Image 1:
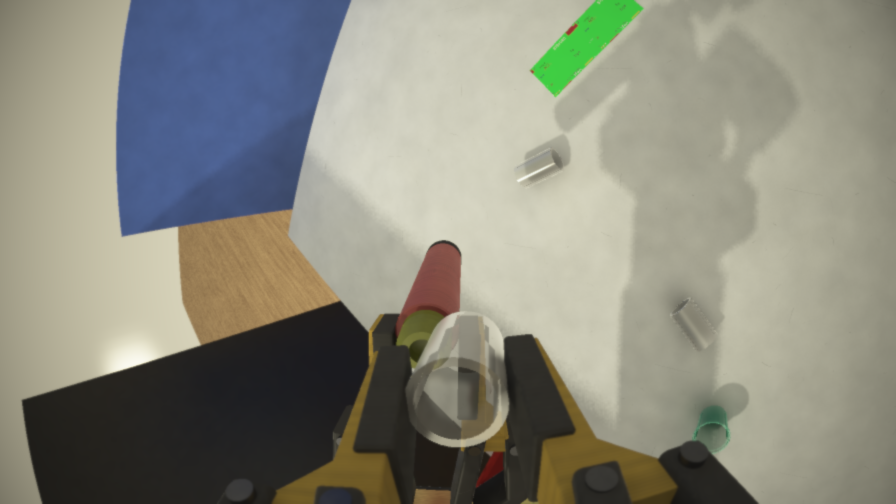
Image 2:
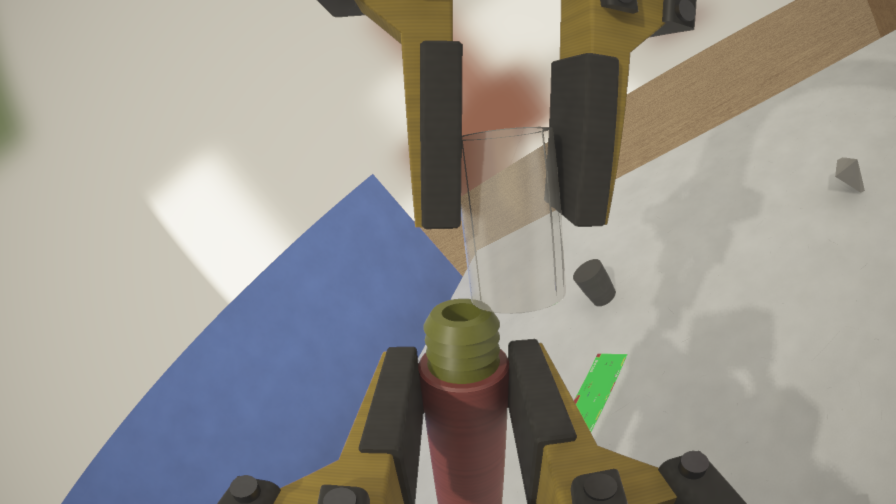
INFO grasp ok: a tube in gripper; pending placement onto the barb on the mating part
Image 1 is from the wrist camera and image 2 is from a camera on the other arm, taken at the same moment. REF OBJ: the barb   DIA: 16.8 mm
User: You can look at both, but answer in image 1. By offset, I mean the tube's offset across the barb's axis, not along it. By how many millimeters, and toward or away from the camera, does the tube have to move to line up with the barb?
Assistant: 4 mm away from the camera.
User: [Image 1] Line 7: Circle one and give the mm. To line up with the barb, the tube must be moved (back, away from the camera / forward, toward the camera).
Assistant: Back, away from the camera, 4 mm
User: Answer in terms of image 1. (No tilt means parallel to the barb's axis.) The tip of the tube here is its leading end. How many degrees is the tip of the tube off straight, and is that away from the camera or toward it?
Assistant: 6°, away from the camera
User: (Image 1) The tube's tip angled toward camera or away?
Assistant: away
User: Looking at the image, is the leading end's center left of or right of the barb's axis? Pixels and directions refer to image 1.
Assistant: Right
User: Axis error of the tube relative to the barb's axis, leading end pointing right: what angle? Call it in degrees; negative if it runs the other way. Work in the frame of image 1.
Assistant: 5
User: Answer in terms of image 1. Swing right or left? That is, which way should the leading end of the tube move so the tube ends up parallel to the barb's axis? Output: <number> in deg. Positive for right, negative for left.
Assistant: -5
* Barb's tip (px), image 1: (422, 351)
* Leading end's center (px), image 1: (466, 346)
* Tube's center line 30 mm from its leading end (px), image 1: (457, 393)
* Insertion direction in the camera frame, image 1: [0.04, -0.22, 0.98]
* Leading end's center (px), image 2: (518, 295)
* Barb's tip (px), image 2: (461, 311)
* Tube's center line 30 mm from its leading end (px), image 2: (505, 158)
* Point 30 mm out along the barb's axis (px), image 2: (453, 170)
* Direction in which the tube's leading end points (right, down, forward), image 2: [0.13, 0.97, 0.21]
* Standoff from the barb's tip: 2 mm
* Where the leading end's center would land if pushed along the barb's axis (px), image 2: (518, 301)
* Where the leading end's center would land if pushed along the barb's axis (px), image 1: (466, 343)
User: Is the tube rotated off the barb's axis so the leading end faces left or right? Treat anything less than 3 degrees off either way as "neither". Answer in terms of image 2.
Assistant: Right
